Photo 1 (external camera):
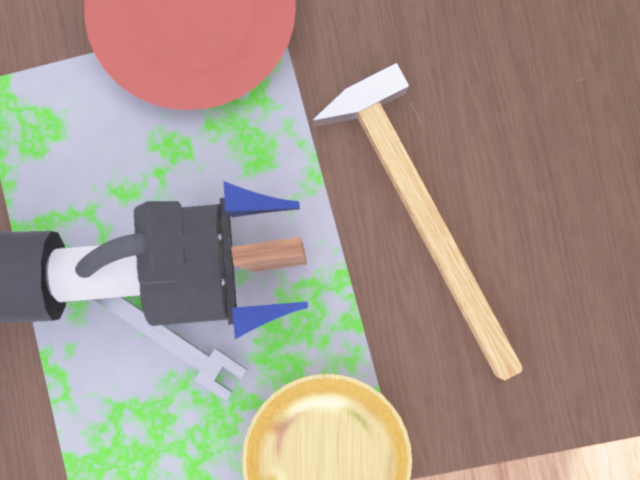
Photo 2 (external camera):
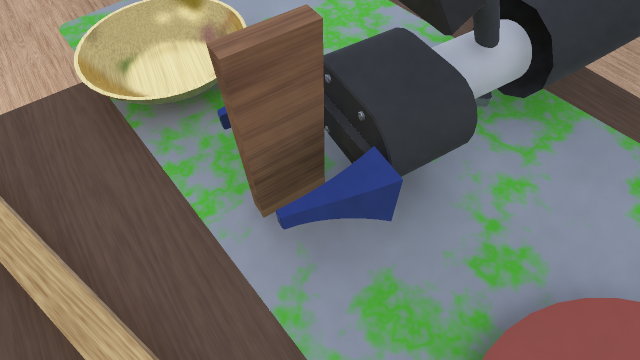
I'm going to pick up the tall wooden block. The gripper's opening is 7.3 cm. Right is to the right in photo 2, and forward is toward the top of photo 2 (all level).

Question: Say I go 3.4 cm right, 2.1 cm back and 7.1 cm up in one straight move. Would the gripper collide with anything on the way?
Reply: Yes
